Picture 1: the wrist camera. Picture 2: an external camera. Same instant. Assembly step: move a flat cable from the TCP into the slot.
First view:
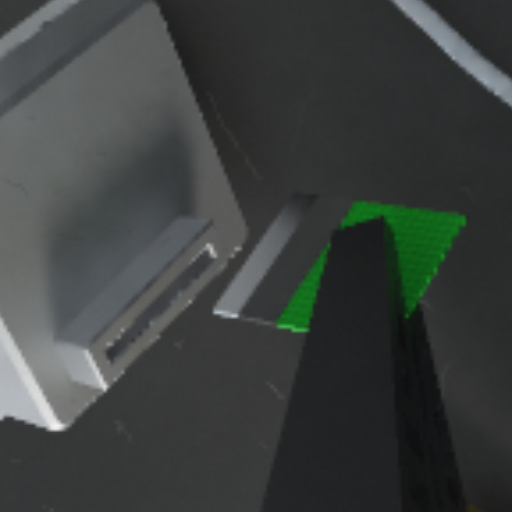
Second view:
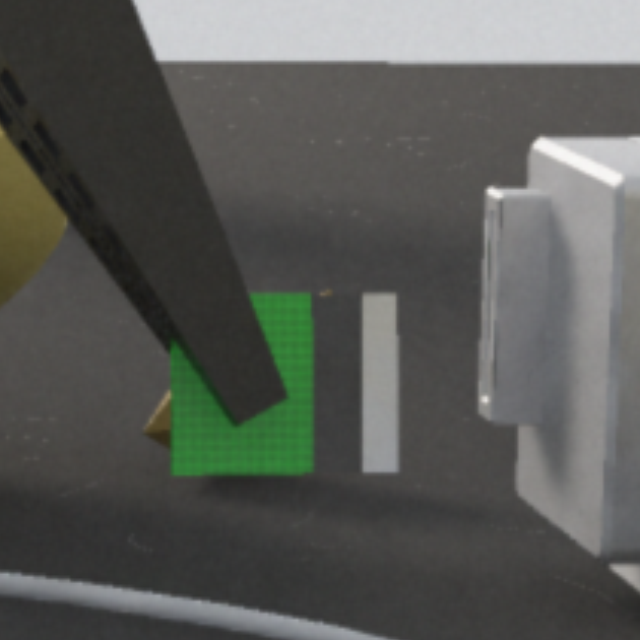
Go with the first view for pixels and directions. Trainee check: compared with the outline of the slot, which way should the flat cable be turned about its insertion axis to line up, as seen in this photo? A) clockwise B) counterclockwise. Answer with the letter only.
A
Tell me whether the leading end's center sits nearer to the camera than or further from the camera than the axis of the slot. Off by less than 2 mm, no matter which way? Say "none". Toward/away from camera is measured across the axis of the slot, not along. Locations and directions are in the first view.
further
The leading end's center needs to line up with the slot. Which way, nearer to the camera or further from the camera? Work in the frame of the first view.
nearer
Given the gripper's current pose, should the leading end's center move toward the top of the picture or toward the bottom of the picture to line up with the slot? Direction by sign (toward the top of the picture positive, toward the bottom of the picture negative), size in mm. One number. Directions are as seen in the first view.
-9
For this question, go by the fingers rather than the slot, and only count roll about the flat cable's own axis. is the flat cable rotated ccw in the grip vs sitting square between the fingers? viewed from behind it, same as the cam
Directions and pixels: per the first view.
no
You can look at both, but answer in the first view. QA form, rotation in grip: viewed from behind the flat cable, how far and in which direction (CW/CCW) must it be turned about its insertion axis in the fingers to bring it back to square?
6° CCW
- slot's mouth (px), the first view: (162, 302)
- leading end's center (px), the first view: (256, 251)
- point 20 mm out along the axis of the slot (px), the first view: (279, 328)
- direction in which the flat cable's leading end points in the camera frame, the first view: [-0.78, -0.11, 0.61]
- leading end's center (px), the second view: (396, 382)
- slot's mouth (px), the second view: (488, 306)
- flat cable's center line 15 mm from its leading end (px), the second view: (268, 383)
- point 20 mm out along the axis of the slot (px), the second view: (320, 306)
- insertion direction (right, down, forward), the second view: [0.95, 0.02, 0.31]
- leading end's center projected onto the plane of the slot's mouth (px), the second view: (493, 382)
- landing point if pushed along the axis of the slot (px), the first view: (189, 239)
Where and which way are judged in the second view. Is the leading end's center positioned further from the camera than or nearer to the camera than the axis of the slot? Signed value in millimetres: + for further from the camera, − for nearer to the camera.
-3
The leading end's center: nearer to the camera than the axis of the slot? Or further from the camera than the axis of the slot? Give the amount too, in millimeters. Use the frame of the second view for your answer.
nearer, 3 mm
